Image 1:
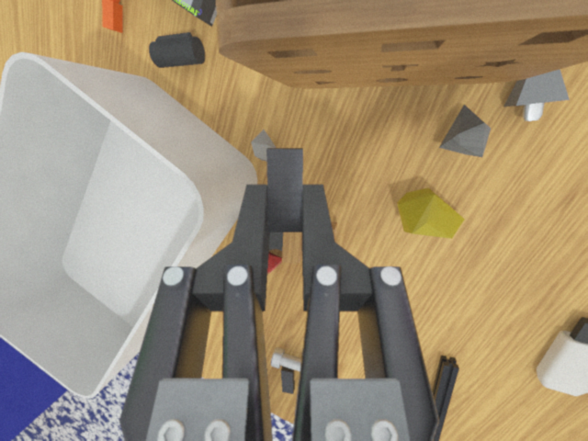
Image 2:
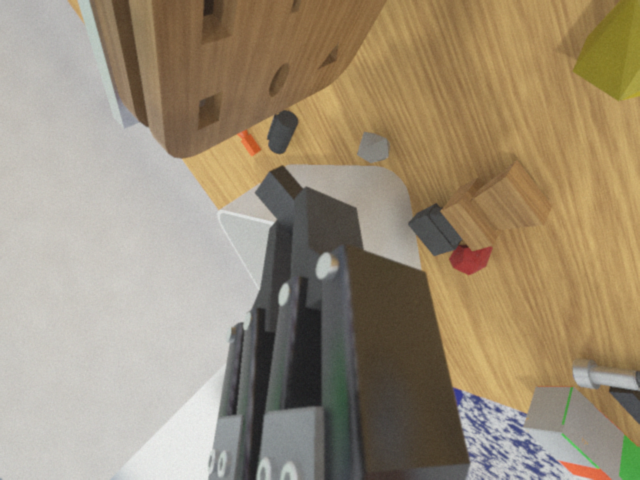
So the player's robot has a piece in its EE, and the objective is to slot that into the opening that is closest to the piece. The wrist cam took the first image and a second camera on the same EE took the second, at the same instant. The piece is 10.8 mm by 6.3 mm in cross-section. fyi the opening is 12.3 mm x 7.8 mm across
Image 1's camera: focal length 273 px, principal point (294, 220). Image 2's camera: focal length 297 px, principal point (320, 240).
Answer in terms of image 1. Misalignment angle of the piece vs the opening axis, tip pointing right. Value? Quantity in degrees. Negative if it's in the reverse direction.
0.4
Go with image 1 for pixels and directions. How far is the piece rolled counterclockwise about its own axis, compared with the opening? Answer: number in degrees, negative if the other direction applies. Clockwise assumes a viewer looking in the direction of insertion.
-14.3
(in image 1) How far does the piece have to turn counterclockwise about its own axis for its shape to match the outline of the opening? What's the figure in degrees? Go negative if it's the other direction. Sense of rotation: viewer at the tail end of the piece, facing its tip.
14.3
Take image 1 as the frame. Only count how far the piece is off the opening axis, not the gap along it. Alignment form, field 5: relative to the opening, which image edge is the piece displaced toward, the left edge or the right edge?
Left edge
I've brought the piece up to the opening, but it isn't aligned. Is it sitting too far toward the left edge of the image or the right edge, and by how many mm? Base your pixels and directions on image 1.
The left edge, 2.3 mm
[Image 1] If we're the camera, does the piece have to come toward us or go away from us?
toward us
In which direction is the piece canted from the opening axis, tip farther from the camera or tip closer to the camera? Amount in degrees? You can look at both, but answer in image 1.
farther, 1.5°
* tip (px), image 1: (285, 148)
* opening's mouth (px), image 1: (292, 53)
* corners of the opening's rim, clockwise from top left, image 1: (266, 51), (312, 48), (318, 55), (275, 58)
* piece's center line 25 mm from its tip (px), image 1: (285, 226)
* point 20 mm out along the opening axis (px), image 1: (292, 132)
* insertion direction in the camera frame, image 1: [0.00, -0.94, -0.34]
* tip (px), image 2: (268, 179)
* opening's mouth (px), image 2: (209, 111)
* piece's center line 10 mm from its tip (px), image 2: (290, 204)
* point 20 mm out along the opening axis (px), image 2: (257, 164)
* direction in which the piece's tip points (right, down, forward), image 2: [-0.65, -0.76, -0.01]
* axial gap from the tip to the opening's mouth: 24.6 mm
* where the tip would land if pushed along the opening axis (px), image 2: (212, 116)
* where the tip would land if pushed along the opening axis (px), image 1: (284, 55)
